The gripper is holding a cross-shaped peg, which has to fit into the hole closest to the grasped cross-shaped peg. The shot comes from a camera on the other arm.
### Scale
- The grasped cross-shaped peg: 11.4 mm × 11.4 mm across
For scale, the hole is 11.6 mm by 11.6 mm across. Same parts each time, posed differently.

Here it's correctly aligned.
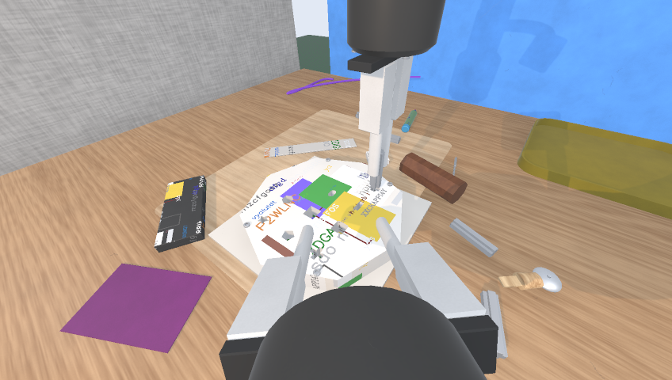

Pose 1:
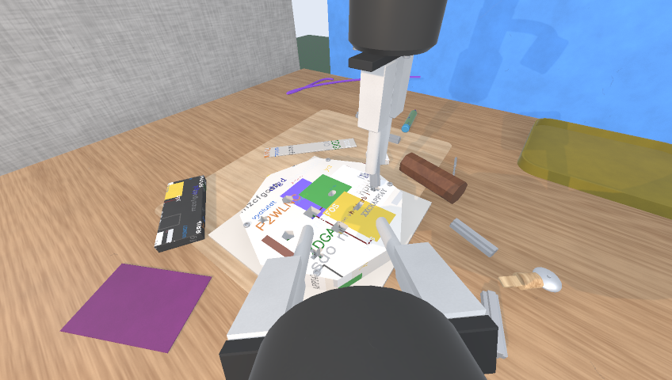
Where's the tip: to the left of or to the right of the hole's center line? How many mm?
0.0 mm

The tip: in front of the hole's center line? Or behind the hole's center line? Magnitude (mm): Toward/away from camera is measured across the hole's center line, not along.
0.0 mm

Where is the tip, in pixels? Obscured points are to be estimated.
[375, 185]

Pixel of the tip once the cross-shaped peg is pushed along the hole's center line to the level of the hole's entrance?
[374, 187]

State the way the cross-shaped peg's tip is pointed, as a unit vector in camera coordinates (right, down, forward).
[0.13, 0.81, 0.57]

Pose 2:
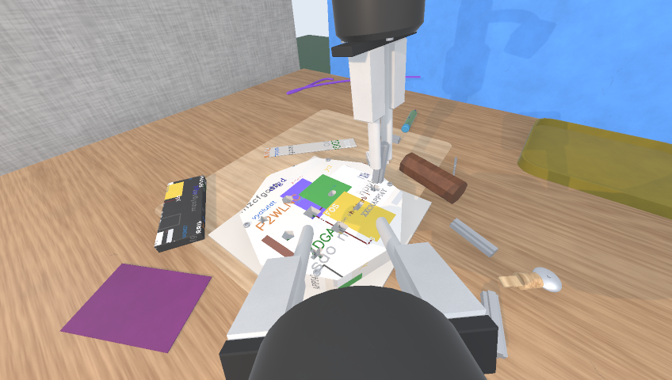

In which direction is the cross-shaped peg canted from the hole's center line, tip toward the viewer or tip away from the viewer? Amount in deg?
4 degrees toward

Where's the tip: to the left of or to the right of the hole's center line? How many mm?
2.2 mm right

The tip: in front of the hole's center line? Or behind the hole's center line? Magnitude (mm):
0.9 mm in front

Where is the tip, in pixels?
[377, 181]

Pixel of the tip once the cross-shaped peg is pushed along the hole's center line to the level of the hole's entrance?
[376, 188]

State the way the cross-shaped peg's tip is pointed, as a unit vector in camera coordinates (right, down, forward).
[-0.01, 0.78, 0.63]

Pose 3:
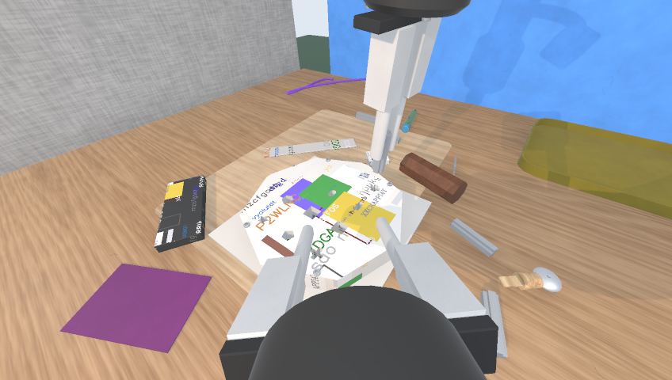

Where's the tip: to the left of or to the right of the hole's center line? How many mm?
1.1 mm right

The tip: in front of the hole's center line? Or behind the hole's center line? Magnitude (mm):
5.5 mm in front

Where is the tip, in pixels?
[377, 170]

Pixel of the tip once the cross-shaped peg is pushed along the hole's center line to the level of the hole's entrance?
[375, 190]

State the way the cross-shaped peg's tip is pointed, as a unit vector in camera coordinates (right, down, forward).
[-0.02, 0.68, 0.74]

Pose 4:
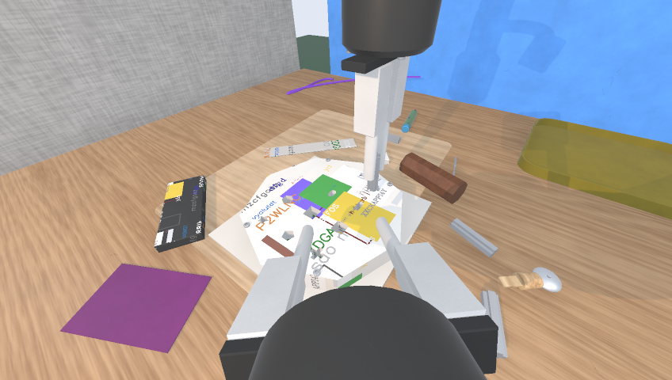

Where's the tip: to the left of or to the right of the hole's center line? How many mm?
2.8 mm left

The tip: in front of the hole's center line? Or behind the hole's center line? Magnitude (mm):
5.0 mm in front

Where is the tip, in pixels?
[372, 187]

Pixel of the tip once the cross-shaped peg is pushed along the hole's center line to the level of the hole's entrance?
[372, 190]

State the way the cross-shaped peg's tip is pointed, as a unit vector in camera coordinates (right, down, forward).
[0.06, 0.69, 0.72]

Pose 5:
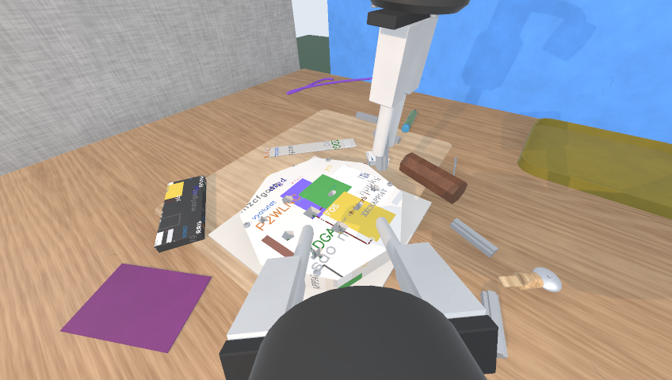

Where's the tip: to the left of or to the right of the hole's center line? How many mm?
5.1 mm right

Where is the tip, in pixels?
[381, 168]

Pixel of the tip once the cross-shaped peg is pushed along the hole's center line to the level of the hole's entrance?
[379, 187]

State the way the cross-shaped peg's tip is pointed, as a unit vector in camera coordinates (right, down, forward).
[0.11, 0.75, 0.65]

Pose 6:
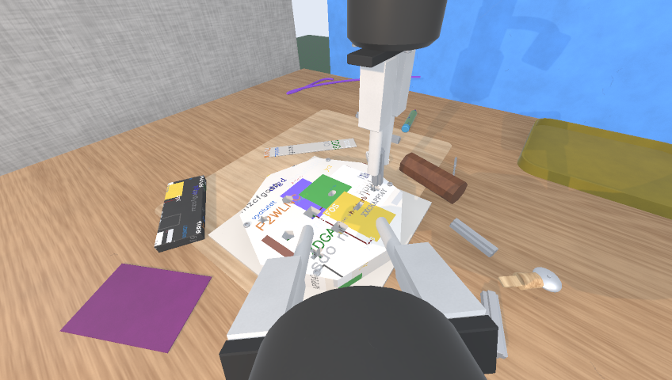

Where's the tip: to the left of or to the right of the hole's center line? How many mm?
1.9 mm right

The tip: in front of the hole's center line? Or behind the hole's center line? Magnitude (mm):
0.2 mm in front

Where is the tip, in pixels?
[377, 182]

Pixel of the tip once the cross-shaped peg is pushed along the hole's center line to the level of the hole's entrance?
[376, 187]

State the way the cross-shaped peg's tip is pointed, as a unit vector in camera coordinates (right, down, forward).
[0.10, 0.68, 0.73]
